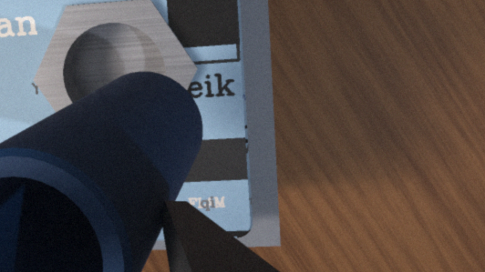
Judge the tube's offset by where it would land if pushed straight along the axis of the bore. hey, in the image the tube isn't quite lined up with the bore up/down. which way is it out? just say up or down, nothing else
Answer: down
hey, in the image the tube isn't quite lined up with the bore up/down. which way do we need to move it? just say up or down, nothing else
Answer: up
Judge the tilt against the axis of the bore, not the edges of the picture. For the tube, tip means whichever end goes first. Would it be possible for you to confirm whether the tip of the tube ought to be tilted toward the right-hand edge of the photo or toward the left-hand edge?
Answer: It ought to be tilted toward the left-hand edge.
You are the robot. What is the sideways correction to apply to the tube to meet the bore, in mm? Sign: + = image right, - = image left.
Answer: -14.8 mm
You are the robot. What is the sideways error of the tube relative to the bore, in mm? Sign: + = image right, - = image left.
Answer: +14.8 mm
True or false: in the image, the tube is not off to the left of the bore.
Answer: True
